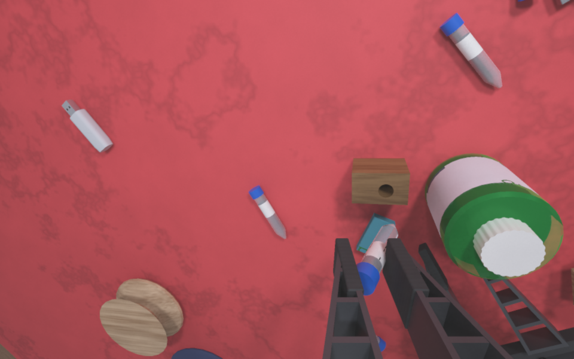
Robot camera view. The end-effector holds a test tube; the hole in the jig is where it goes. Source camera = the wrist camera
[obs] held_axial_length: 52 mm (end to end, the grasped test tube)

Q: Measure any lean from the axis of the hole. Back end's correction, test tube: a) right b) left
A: a
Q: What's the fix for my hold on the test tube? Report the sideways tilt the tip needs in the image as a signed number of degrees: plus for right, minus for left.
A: -17°
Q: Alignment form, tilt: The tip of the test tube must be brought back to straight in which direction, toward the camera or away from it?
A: The tip must be brought back 6° toward the camera.
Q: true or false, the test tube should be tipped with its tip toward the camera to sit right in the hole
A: true
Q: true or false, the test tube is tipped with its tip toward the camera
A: false
